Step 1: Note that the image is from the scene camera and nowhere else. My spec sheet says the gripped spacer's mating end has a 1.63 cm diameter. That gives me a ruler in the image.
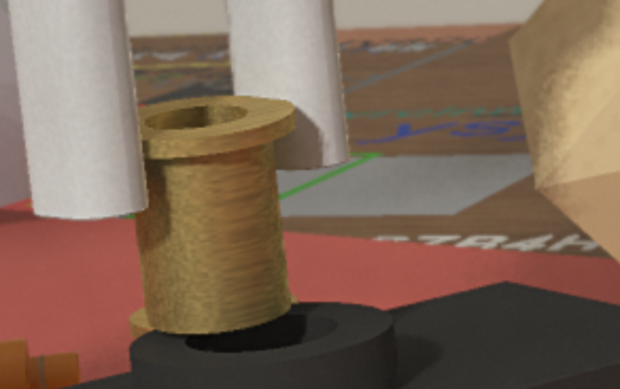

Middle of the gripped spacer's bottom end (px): x=219, y=312
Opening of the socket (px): x=261, y=333
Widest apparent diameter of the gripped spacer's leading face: 144 px
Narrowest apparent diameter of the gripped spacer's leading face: 38 px
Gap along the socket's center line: 2 mm
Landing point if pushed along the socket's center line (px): x=220, y=327
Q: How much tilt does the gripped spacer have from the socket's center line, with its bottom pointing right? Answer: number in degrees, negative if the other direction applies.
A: 0
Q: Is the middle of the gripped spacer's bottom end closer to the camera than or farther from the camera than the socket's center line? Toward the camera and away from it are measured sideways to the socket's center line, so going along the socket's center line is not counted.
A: Farther
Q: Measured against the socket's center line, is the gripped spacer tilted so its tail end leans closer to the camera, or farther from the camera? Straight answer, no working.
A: Closer
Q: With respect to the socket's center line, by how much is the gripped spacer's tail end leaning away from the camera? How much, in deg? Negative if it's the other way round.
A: -3
